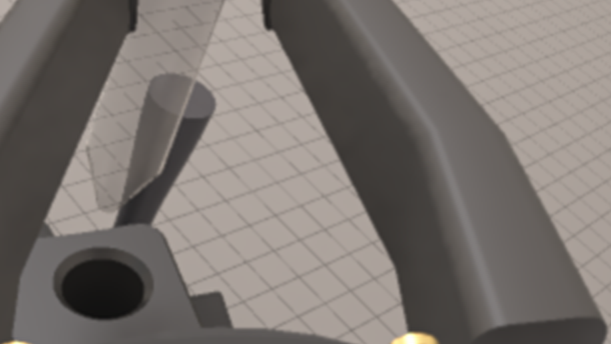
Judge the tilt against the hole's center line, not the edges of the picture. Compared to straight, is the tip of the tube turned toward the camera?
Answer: Yes
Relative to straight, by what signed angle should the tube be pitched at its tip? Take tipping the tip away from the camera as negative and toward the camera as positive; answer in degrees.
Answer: -2°
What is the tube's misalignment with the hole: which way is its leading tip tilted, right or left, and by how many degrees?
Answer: Left, 12 degrees
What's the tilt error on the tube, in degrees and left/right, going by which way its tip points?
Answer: 12° left
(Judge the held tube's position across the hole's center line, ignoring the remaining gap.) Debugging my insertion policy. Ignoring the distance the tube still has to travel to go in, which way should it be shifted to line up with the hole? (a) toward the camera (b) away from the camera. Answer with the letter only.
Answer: a
